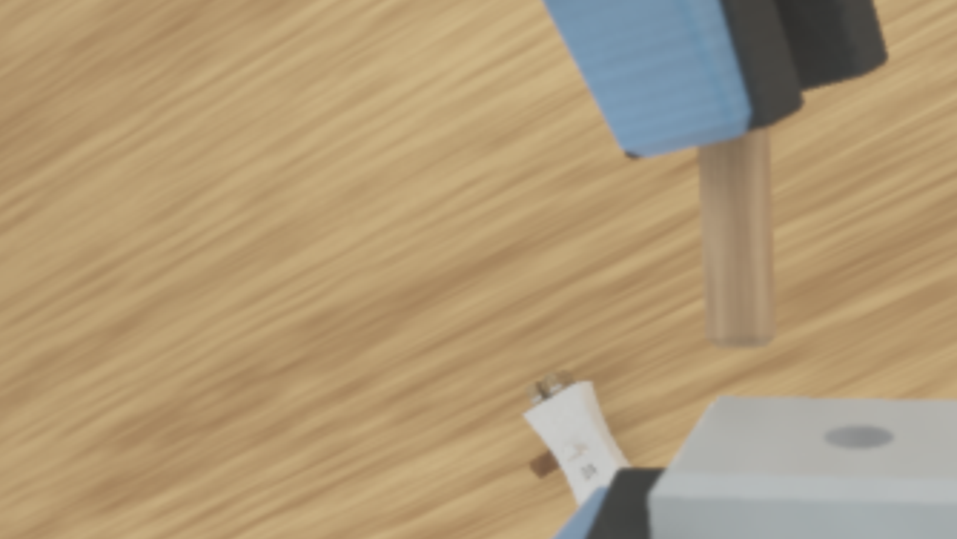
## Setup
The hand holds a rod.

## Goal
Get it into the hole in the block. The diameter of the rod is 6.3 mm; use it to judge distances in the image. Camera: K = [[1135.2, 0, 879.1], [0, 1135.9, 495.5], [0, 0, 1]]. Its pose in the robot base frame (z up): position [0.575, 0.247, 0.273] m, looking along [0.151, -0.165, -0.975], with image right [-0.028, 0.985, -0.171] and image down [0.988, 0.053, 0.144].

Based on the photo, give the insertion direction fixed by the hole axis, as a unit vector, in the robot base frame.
[0.97, -0.01, -0.23]

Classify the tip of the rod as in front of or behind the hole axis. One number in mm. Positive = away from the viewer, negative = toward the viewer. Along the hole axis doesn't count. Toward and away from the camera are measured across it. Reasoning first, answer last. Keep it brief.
Leading end at (741, 347), hole at (858, 436)
Gap along the axis ≈ 8.3 mm
Pushed straight in, it lands at (745, 435)
Its miss has a component of 3.6 px away from the viewer
Scale that way ≈ 3.52 px/mm
Offset = 3.6 / 3.52 = 1.0 mm
Answer: 1.0

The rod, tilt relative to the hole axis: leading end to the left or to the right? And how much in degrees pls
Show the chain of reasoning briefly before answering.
Leading end at (741, 347)
10 mm back along its center line: (737, 233)
If it were straight, that would be at (736, 234)
The difference has a component of 0.3 px to the left
At about 11.52 px/mm, that's 0.3 / 11.52 = 0.0 mm
Its rear end leans asin(0.0 / 10) = 0° that way
Answer: 0°

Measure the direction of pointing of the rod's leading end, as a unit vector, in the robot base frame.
[1.00, 0.05, 0.00]

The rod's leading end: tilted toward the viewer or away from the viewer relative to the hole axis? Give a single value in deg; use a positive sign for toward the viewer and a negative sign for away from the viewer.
13

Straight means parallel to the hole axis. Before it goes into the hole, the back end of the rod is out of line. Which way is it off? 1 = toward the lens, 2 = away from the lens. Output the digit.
2

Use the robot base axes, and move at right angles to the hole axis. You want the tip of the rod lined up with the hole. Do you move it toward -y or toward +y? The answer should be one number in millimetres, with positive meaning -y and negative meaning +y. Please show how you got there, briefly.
Move to the right ≈ 10.4 mm, along [-0.04, 0.97, -0.24]
Move away from the viewer ≈ -1.0 mm, along [-0.23, -0.24, -0.94]
y: 10.4 × 0.97 + -1.0 × -0.24 = 10.3 mm
Answer: -10.3

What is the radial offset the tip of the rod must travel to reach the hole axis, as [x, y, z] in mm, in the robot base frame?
[-0.2, 10.4, -1.5]
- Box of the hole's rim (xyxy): [823, 425, 894, 448]
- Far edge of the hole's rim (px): (856, 425)
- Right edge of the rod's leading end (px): (765, 347)
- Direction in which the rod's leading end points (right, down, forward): [0.02, 0.99, 0.15]
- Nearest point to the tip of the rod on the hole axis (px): (858, 348)
